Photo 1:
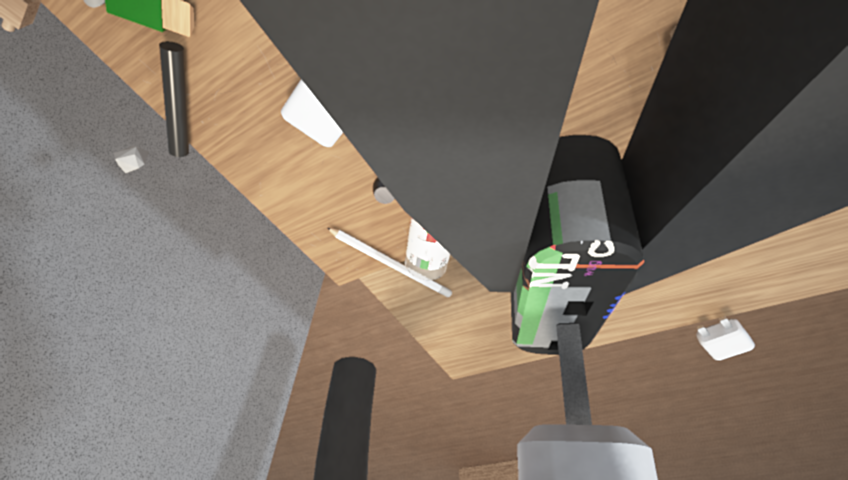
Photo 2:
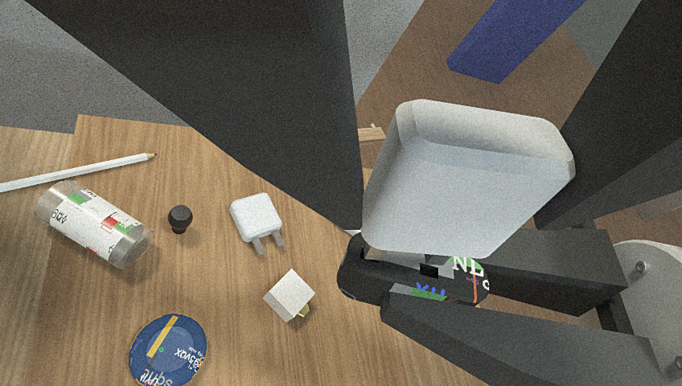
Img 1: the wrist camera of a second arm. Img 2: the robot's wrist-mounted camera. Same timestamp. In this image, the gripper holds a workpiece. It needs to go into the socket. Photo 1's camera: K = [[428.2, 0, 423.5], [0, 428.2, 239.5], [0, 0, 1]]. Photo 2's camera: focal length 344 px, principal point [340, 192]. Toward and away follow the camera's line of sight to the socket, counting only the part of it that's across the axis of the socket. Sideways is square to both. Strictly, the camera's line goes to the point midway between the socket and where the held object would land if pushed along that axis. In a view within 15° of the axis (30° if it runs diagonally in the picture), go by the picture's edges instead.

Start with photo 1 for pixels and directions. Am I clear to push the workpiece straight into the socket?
Not yet. Twist the workpiece 12° clockwise, as seen from its rear end. Then slide it straight in.

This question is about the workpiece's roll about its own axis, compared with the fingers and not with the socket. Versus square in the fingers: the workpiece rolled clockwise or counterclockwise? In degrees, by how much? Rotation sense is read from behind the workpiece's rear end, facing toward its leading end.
5° counterclockwise
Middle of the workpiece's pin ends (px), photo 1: [569, 347]
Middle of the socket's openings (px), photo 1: [567, 328]
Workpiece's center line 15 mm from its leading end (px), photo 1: [578, 423]
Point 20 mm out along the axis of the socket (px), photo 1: [578, 429]
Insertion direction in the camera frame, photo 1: [0.07, -0.85, 0.53]
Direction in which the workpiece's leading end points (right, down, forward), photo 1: [0.07, -0.84, 0.53]
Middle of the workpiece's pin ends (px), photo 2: [403, 257]
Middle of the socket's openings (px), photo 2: [399, 263]
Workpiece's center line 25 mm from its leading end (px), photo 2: [431, 217]
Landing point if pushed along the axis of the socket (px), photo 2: [399, 263]
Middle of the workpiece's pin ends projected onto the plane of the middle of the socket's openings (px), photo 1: [567, 328]
